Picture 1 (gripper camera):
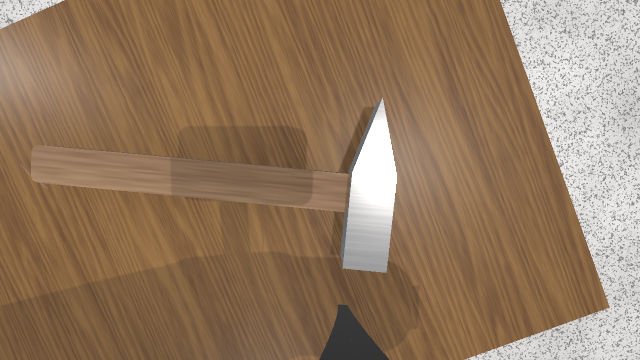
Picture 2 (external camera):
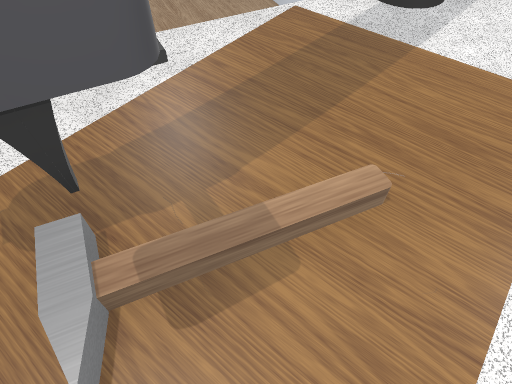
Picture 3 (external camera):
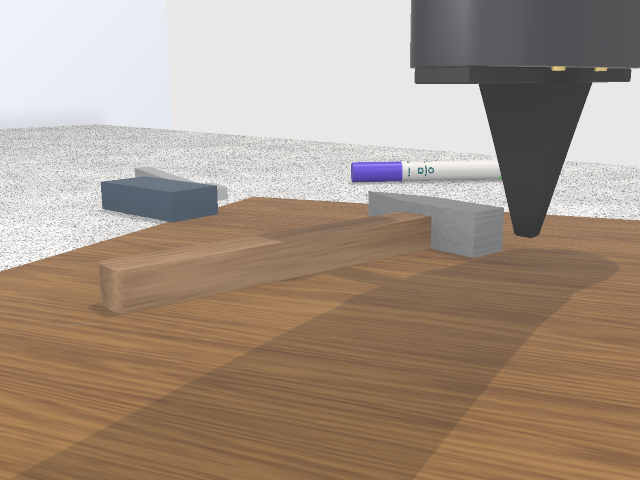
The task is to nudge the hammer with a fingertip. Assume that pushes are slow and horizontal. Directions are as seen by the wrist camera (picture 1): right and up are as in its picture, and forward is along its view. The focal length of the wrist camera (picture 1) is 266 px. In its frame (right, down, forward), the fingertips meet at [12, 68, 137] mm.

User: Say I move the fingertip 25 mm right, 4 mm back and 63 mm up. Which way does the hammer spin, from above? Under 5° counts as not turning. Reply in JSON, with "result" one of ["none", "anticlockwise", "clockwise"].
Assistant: {"result": "anticlockwise"}
